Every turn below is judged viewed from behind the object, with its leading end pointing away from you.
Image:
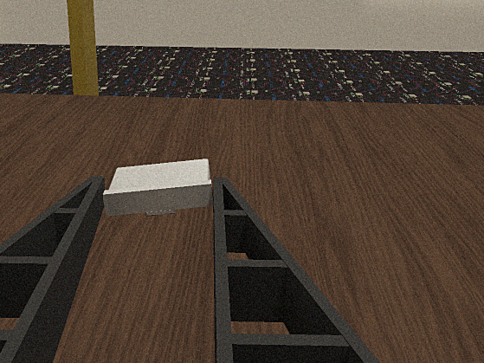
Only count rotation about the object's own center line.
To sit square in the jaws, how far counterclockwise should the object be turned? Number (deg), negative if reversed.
-7.0

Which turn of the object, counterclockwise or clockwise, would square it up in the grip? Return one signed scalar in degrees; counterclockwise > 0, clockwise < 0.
-7.0
